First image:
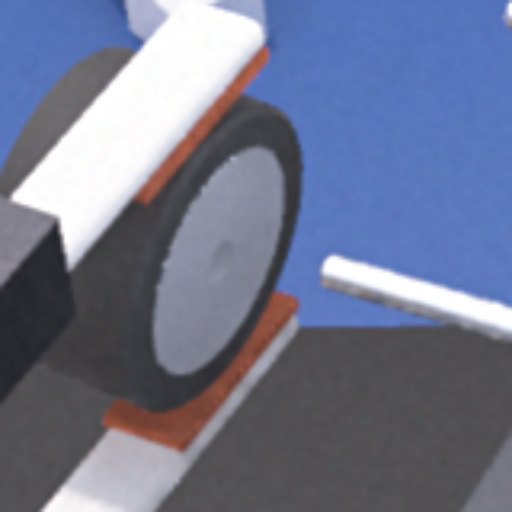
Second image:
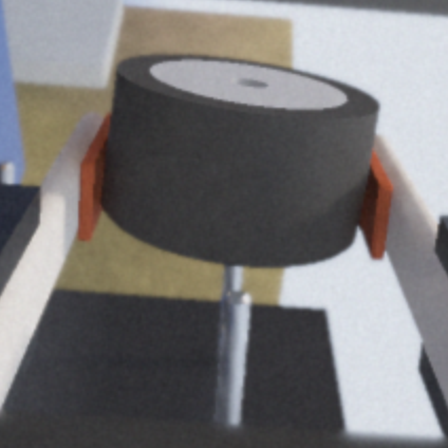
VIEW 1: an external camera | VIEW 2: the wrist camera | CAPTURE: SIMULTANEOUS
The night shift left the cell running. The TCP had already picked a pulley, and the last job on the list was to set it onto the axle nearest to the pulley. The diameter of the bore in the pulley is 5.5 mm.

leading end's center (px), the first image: [220, 261]
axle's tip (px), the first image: [324, 269]
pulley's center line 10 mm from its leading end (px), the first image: [144, 230]
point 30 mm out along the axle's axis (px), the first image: [86, 199]
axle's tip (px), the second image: [238, 293]
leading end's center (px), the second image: [228, 217]
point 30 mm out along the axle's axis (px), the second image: [255, 101]
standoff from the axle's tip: 13 mm
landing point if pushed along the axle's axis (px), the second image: [222, 296]
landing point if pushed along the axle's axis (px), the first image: [321, 291]

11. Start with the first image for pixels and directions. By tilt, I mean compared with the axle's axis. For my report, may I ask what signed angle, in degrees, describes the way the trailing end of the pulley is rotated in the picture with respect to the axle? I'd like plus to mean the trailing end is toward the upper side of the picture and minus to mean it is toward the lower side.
+5°

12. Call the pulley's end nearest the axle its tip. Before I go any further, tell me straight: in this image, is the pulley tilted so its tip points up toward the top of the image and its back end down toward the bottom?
No

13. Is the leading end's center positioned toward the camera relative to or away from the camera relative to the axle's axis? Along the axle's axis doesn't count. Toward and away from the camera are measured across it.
away

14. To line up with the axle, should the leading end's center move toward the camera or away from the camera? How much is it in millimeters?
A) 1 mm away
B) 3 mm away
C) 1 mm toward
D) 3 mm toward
C

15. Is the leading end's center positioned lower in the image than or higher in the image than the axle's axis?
lower

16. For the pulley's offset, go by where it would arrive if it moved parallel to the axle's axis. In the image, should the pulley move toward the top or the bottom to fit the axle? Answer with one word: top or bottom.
top
